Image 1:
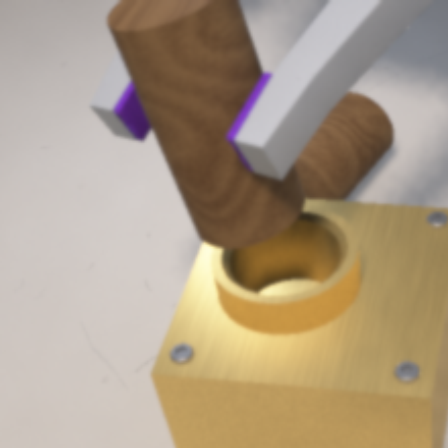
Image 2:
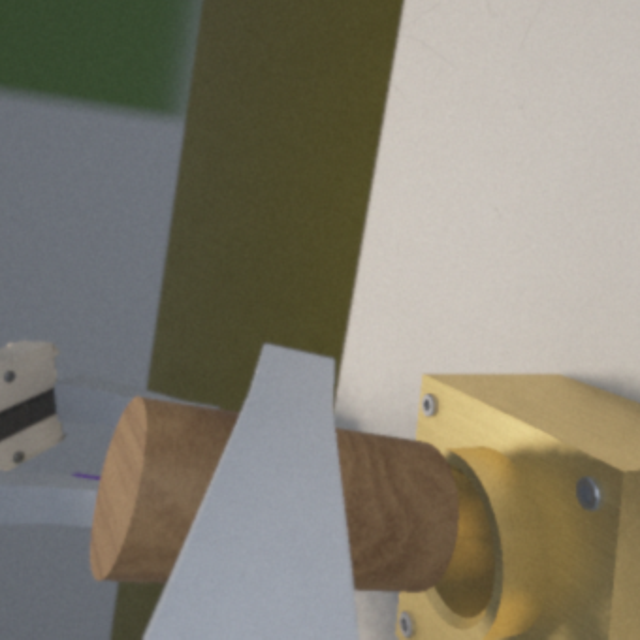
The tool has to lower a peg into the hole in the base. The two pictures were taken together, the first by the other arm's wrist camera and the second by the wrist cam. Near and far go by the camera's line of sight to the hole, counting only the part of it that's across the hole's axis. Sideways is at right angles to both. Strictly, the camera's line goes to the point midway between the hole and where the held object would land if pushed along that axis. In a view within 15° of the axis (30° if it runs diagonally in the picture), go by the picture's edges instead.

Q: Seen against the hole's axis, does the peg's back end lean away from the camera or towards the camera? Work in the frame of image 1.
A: away
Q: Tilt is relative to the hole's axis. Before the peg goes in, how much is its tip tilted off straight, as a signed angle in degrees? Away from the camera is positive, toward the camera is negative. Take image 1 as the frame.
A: -4.5°
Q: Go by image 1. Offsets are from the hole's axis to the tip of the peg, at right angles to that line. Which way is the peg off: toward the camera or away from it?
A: Away from the camera, 4 mm.
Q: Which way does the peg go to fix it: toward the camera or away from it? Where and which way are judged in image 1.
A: Toward the camera, 4 mm.
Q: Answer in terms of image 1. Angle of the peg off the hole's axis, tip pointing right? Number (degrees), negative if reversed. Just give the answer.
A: 9.1
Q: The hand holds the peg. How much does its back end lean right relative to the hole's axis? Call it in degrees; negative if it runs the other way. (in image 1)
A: -9.1
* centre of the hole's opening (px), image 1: (284,251)
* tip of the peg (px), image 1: (250,212)
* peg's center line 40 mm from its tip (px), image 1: (187,49)
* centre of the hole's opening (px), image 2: (448,541)
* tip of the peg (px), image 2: (415,513)
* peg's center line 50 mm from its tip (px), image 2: (126,484)
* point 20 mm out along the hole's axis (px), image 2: (348,554)
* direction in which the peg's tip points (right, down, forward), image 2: [0.86, 0.28, 0.43]
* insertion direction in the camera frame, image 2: [0.90, 0.11, 0.43]
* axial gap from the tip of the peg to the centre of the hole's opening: 0.9 cm
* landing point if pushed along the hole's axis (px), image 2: (458,508)
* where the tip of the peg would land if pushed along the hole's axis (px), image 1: (256,243)
